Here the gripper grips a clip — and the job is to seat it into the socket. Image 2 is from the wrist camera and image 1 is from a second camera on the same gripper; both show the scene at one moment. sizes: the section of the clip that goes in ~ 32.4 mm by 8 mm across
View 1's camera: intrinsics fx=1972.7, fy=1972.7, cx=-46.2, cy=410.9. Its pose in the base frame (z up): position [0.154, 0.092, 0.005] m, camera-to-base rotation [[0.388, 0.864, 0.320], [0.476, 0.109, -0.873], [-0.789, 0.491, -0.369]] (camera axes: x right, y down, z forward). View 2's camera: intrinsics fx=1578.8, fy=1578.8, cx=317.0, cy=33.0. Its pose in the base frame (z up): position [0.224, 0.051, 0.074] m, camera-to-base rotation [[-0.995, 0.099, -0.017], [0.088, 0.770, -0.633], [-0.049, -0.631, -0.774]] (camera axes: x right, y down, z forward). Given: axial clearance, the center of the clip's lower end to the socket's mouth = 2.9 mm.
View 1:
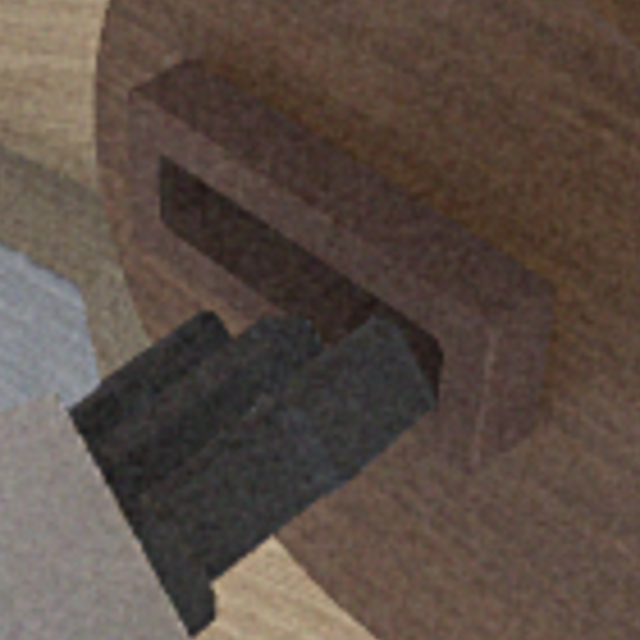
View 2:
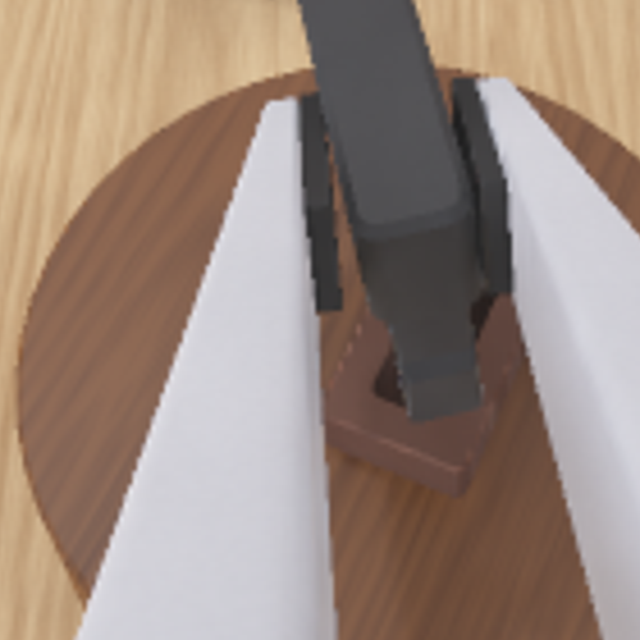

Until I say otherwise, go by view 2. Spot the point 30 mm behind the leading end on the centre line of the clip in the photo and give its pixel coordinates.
(386, 132)
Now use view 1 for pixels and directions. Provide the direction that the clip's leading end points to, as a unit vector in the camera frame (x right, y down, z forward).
[0.78, -0.56, 0.28]
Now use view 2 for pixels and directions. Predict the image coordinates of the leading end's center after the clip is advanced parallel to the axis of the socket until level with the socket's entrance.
(417, 313)
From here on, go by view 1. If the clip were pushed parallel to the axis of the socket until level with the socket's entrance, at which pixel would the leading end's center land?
(335, 337)
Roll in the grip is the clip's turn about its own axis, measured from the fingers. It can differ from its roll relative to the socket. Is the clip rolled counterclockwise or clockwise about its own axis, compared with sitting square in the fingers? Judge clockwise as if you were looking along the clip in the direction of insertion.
counterclockwise
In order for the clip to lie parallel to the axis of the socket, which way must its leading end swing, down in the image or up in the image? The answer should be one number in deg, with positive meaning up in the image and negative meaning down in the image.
-4
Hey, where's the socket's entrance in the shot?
(290, 278)
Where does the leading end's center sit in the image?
(309, 354)
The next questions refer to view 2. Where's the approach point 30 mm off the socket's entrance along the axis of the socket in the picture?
(467, 130)
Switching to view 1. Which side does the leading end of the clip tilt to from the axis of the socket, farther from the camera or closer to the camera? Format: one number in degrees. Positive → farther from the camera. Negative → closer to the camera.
-5
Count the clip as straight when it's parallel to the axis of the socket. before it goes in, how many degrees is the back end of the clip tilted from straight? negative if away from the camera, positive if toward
-5°
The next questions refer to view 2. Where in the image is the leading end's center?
(417, 300)
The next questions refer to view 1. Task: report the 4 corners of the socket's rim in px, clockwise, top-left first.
(157, 149), (444, 342), (436, 418), (159, 224)
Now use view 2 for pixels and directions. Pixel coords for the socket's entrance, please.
(461, 284)
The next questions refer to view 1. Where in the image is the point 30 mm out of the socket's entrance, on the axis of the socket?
(9, 459)
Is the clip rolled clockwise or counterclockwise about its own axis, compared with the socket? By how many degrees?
counterclockwise, 35°
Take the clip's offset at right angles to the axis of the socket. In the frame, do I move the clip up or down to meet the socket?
up
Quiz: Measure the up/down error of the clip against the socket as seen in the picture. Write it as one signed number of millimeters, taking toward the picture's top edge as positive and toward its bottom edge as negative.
-6.1 mm
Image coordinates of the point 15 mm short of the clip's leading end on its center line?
(173, 459)
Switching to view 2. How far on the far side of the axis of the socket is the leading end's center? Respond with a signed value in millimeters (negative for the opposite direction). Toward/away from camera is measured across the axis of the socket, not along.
-3.8
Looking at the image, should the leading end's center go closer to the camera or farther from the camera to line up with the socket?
farther
